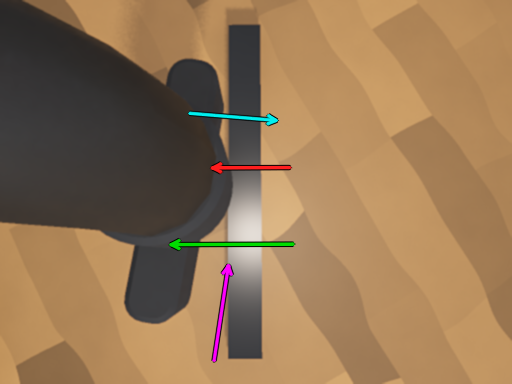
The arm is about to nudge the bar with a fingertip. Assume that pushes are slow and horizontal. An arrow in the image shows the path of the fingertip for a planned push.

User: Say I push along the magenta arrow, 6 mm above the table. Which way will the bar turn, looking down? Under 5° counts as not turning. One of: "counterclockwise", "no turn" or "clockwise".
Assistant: no turn
